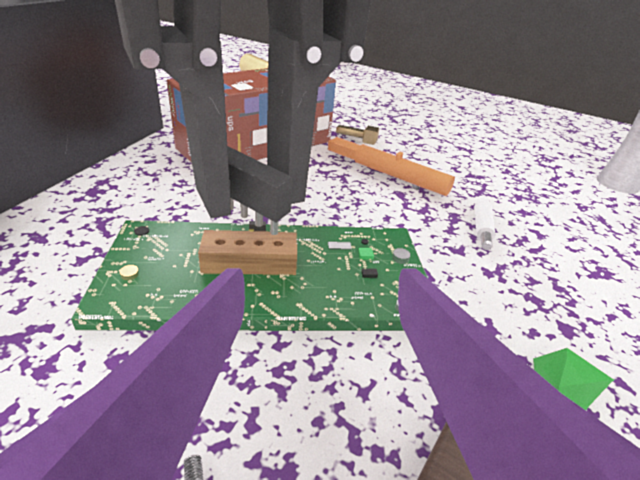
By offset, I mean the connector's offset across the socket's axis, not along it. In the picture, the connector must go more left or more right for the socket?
More left

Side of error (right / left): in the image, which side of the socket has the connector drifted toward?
Right

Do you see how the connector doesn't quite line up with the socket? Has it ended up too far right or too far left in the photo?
It's ended up too far right.

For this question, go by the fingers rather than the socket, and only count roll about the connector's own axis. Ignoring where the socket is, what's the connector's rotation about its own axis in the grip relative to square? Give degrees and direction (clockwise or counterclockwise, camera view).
29° counterclockwise

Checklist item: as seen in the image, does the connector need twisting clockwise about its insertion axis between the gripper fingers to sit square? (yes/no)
Yes

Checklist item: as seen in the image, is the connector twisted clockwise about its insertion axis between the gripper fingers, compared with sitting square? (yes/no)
No

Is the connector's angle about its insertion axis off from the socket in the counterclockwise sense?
No.

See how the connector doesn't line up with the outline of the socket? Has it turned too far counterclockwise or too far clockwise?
clockwise

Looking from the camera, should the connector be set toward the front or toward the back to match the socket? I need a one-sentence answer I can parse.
It should be set toward the front.

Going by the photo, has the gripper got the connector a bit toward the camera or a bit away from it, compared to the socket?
A bit away from the camera, 2 mm.

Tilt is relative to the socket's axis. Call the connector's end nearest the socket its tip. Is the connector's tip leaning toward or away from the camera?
It's leaning away from the camera.

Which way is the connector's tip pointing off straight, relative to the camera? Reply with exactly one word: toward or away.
away
